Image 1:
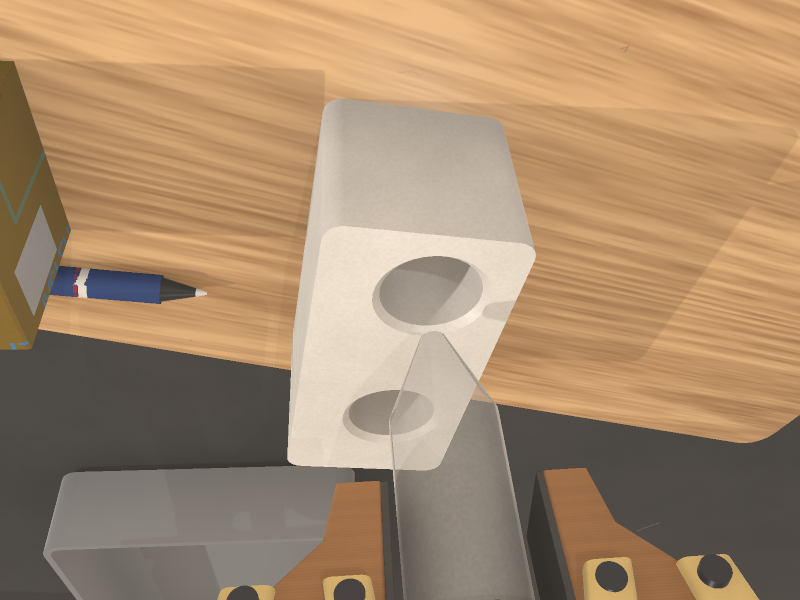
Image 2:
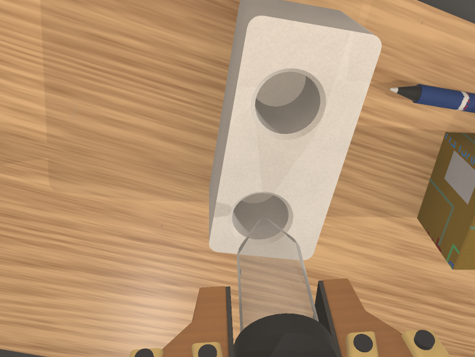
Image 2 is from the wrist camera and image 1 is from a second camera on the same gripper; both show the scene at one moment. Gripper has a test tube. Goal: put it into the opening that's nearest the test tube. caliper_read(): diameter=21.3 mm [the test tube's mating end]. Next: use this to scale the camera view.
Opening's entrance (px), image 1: [431, 298]
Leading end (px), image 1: [432, 338]
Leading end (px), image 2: [264, 224]
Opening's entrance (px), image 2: [260, 219]
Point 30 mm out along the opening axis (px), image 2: [269, 273]
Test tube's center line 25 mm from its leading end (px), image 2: [270, 268]
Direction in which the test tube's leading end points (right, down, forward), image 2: [-0.03, -0.47, 0.88]
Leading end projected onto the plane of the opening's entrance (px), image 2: [262, 211]
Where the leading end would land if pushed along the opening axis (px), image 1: [429, 309]

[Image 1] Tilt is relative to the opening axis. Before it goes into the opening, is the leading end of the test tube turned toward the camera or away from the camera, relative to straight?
toward

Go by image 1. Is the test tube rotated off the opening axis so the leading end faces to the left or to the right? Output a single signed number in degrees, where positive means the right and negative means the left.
-1

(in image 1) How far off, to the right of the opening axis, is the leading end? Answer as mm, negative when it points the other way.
-0.8

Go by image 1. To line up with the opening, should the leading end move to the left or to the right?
Right

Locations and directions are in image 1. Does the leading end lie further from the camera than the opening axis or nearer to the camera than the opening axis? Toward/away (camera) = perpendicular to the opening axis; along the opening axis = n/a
Further
